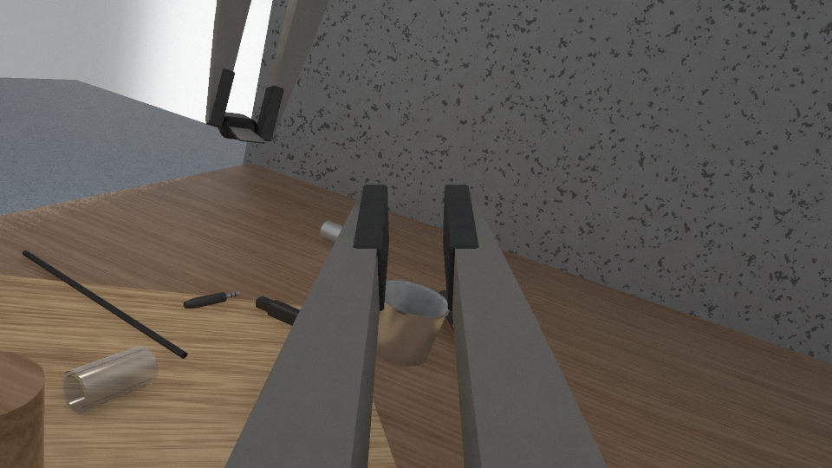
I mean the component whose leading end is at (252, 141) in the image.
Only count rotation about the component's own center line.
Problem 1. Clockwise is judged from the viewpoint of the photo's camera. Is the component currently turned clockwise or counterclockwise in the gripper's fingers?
Counterclockwise
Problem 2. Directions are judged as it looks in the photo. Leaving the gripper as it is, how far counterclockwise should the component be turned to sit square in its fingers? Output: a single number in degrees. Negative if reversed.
-10
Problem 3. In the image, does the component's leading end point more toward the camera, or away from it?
Toward
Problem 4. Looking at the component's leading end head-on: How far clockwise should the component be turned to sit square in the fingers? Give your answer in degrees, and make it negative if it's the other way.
10
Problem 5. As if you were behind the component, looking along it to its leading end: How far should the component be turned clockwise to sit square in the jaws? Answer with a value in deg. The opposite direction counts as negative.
-10
